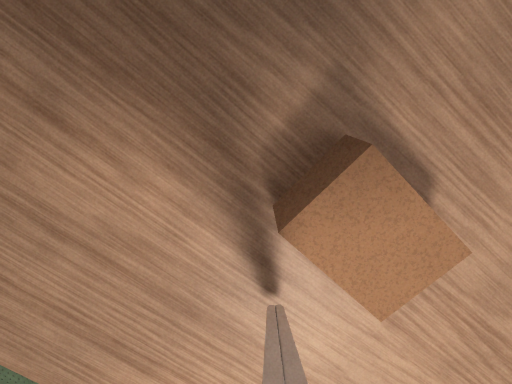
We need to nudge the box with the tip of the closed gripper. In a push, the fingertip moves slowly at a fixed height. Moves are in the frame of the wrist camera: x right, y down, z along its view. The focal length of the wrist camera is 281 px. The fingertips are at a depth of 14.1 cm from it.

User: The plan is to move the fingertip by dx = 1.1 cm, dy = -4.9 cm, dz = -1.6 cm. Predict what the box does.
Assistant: It slides, and turns clockwise by about 20° (seen from above).
